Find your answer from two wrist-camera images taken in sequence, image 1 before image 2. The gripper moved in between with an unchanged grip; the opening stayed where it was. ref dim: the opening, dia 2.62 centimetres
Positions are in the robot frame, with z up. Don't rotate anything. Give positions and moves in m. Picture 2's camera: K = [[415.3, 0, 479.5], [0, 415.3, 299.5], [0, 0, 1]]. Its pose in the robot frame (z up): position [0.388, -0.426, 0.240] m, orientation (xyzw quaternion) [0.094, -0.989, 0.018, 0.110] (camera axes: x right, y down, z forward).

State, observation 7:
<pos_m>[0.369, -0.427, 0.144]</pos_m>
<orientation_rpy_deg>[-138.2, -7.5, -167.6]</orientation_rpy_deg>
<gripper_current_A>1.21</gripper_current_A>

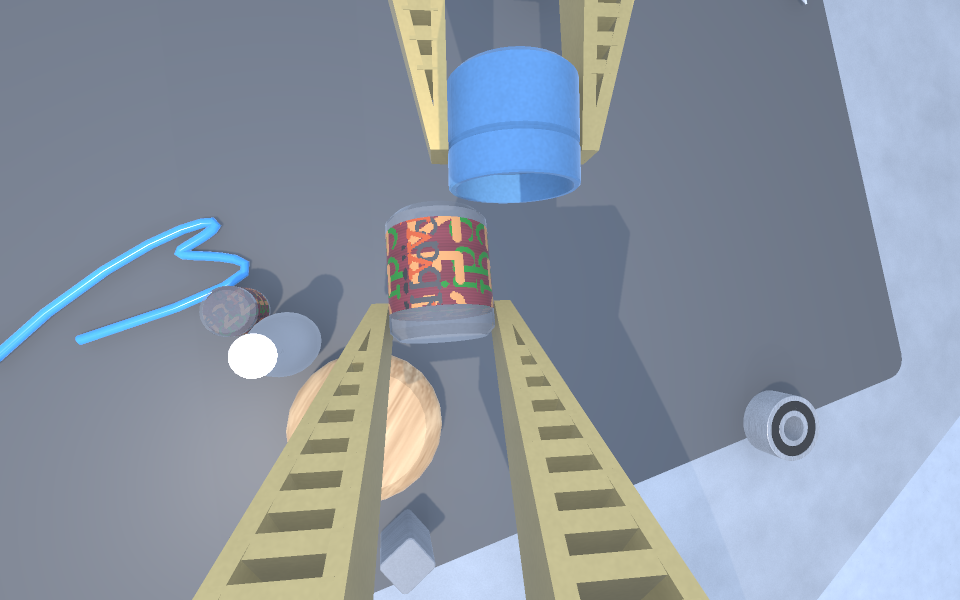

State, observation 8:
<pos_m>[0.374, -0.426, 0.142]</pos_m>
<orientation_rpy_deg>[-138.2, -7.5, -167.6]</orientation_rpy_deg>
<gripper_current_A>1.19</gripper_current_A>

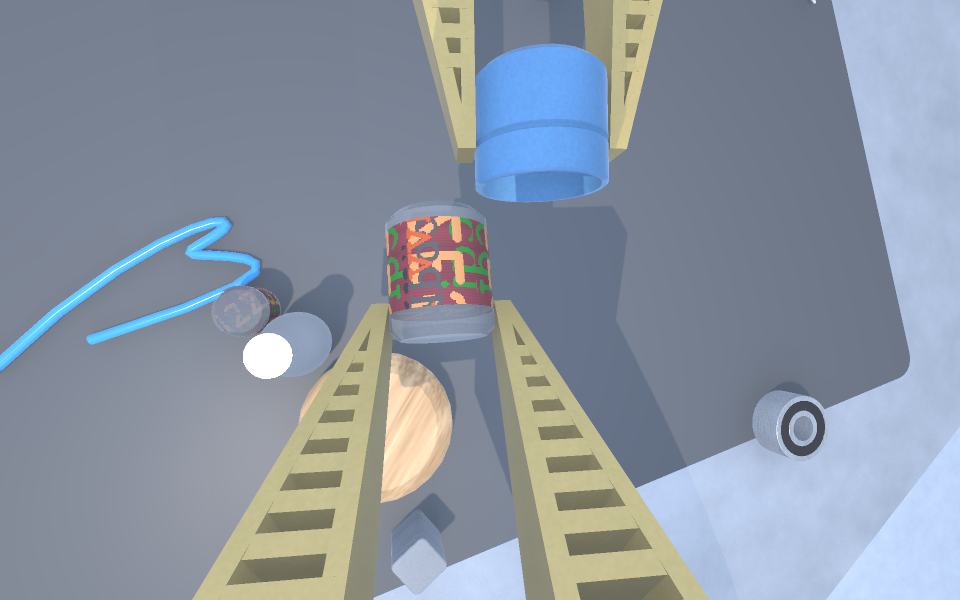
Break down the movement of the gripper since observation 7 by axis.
[0.005, 0.001, -0.002]
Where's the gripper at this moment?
[0.374, -0.426, 0.142]
